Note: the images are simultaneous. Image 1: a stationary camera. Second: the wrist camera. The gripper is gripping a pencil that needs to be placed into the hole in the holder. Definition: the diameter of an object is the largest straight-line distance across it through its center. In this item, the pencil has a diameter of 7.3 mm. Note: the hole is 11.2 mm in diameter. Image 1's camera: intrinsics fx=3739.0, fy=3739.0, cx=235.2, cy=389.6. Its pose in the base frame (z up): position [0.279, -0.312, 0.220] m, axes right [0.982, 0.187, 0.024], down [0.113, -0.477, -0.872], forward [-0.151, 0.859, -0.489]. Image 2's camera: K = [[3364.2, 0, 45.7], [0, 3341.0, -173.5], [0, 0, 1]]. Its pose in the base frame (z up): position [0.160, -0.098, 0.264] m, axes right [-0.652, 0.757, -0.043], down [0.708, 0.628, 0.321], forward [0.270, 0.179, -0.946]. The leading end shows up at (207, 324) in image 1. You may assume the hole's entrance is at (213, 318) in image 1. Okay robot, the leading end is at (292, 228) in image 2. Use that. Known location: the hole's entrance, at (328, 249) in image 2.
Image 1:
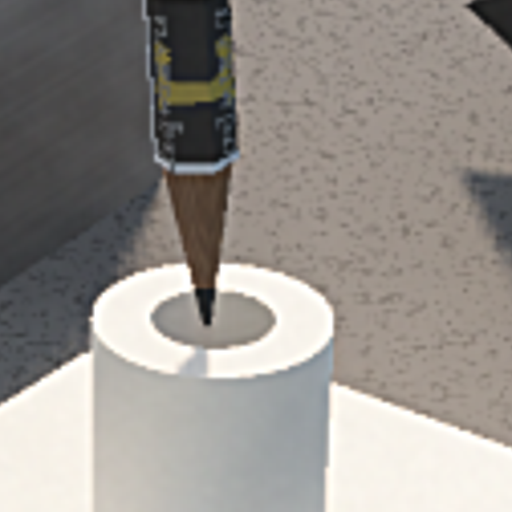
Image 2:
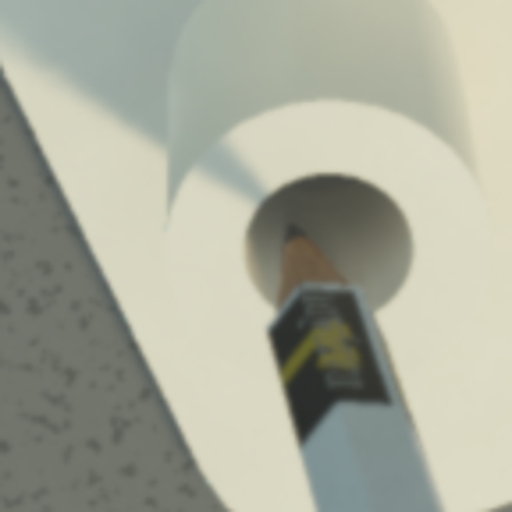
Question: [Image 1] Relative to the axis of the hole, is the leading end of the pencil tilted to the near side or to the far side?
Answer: Near side
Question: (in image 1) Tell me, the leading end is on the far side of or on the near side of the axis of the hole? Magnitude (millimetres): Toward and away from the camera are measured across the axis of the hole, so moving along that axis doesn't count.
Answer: Near side, 3 mm
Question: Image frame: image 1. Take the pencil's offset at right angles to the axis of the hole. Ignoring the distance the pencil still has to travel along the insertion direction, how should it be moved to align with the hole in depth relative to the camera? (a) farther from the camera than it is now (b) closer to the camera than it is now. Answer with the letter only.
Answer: a
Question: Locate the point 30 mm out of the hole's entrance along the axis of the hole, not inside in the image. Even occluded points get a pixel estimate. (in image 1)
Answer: (220, 5)
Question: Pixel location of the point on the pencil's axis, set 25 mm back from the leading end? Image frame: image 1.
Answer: (190, 55)
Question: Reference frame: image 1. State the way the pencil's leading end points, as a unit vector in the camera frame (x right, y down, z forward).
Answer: [0.05, 0.90, 0.43]
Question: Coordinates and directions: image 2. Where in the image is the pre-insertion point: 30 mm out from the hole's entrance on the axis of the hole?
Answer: (347, 480)
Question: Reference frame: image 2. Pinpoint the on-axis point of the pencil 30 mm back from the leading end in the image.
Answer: (359, 442)
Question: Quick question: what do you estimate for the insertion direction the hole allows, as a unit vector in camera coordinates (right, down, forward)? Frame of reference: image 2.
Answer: [0.04, -0.32, 0.95]
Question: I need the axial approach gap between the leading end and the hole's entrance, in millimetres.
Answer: 1 mm
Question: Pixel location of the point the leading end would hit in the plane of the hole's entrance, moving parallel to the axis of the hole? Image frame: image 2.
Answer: (291, 221)
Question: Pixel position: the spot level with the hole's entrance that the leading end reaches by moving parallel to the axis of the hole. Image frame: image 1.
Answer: (206, 335)
